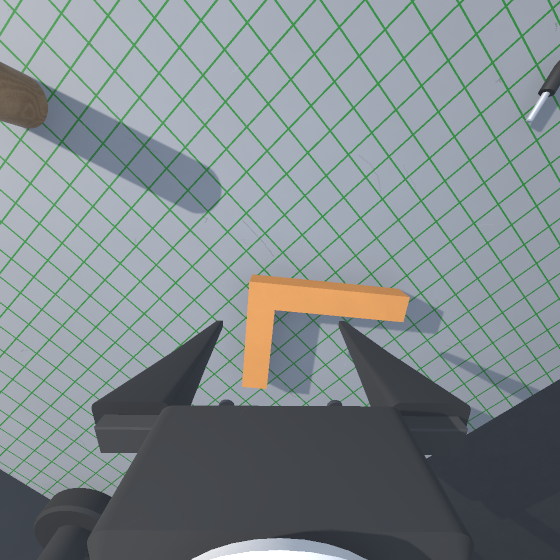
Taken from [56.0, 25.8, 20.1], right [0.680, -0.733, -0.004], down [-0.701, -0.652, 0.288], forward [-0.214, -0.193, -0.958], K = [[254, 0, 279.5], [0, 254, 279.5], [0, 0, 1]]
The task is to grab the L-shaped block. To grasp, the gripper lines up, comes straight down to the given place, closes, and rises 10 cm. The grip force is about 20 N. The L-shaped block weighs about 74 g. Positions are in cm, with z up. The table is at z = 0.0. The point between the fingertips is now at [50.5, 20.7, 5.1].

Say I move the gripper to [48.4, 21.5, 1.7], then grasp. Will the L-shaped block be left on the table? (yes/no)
no
